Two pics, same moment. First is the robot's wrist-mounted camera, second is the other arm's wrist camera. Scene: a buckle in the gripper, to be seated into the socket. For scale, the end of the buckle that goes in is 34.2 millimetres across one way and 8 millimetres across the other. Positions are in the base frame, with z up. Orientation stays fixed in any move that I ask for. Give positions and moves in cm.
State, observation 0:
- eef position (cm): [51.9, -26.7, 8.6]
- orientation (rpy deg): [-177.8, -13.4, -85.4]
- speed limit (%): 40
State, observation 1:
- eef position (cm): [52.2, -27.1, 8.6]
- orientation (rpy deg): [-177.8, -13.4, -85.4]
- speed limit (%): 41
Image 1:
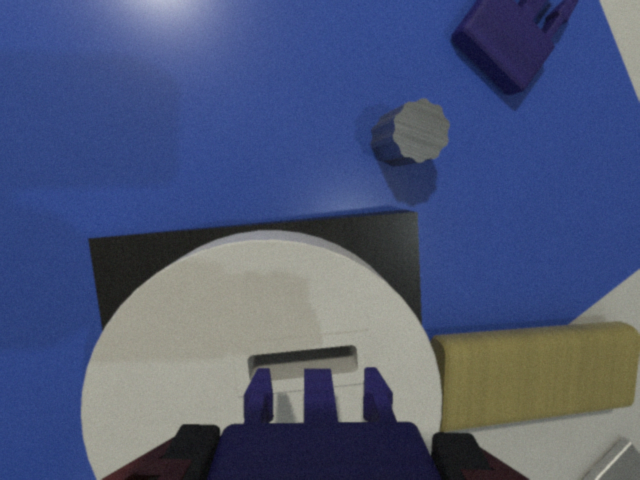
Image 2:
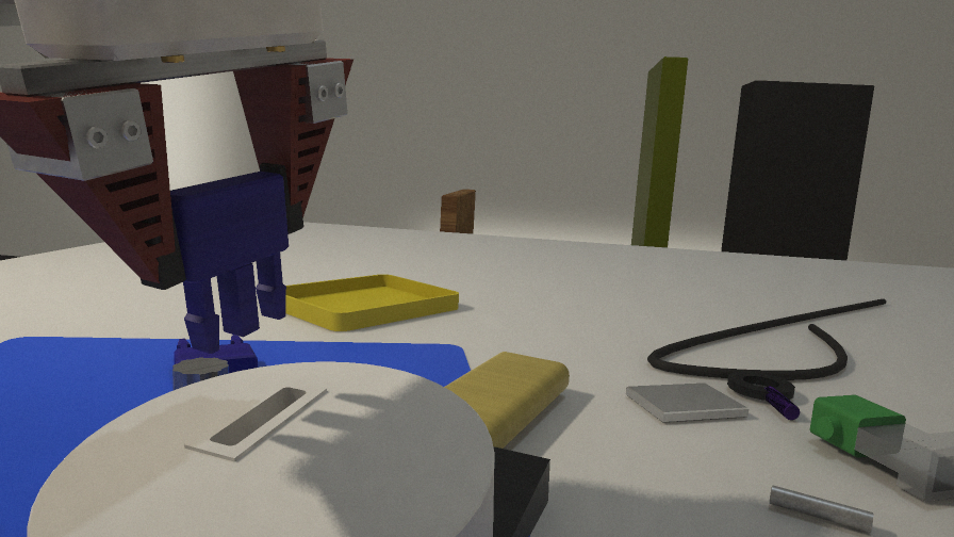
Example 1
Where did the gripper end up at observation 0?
[51.9, -26.7, 8.6]
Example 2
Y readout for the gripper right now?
-27.1 cm
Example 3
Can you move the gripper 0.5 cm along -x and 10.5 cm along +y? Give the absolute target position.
[51.7, -16.6, 8.6]
